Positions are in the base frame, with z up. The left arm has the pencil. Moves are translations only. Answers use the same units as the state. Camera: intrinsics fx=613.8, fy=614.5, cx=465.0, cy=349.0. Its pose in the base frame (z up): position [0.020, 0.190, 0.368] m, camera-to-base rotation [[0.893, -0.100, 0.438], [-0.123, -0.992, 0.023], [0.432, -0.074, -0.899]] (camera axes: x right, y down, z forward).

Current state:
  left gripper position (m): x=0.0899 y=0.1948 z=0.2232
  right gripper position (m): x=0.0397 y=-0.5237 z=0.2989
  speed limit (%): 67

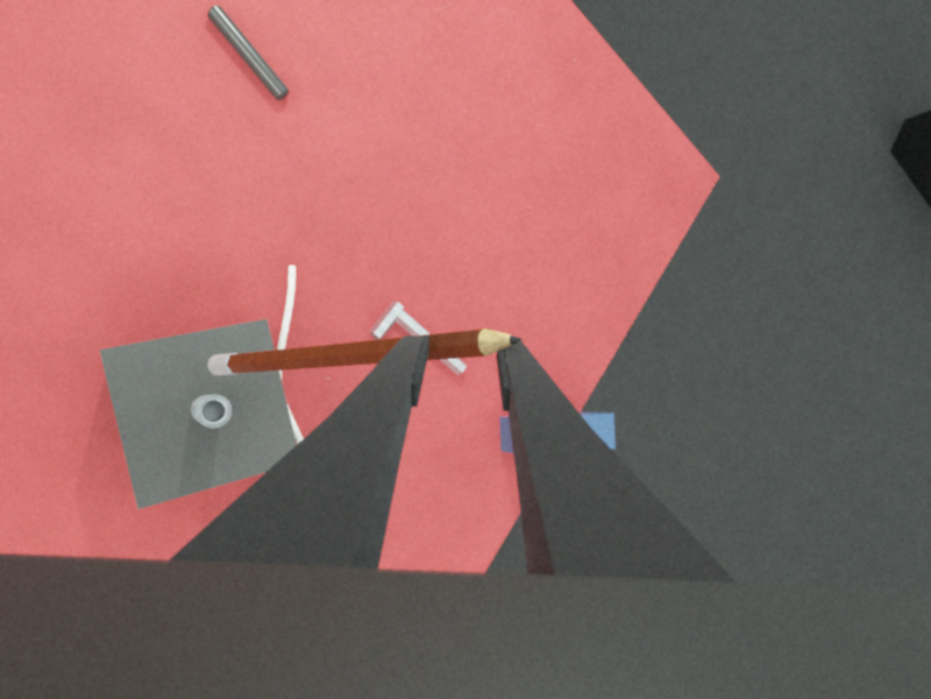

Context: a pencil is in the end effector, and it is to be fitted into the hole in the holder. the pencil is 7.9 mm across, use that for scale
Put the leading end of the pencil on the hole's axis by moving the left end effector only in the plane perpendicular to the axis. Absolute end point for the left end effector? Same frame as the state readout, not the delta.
x=0.0876 y=0.1776 z=0.2232

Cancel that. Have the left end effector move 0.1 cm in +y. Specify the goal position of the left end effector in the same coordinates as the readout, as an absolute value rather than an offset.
x=0.0899 y=0.1958 z=0.2232

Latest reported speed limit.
67%
